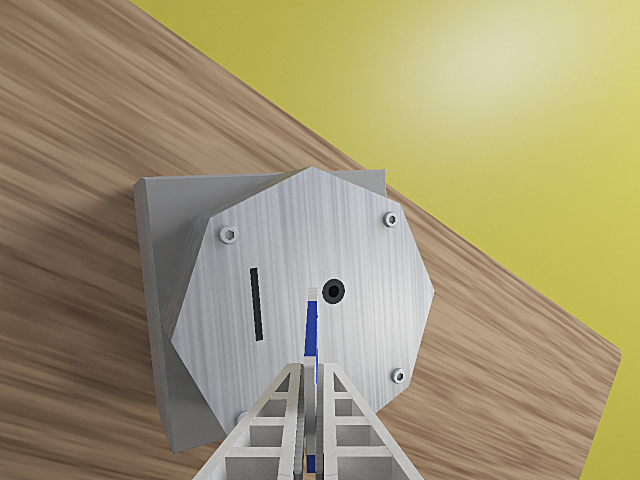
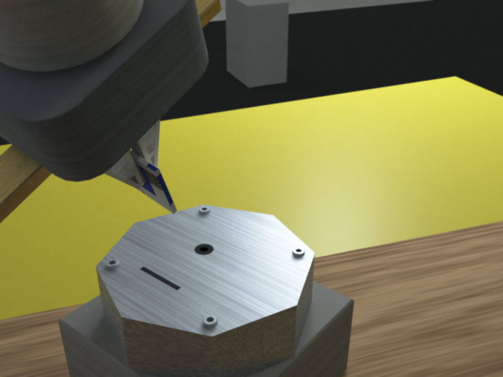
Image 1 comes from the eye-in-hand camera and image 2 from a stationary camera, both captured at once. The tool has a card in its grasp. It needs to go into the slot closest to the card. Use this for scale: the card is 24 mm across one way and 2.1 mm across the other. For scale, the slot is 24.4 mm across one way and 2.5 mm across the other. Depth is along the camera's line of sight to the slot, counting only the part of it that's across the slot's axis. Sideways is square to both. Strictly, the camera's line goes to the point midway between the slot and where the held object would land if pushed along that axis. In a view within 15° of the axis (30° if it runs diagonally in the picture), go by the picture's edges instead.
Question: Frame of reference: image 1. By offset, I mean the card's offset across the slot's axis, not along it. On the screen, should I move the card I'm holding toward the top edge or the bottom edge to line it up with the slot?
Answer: bottom

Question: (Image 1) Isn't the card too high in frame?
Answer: Yes

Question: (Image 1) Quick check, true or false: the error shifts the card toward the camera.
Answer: False

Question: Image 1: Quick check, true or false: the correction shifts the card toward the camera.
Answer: True

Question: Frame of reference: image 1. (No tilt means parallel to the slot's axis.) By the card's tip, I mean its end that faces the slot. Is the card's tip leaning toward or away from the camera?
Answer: It's leaning away from the camera.

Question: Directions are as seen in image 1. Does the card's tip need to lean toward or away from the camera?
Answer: It needs to lean toward the camera.

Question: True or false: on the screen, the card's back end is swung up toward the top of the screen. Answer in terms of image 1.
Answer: False

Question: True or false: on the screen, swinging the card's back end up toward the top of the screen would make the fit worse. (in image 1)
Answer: False
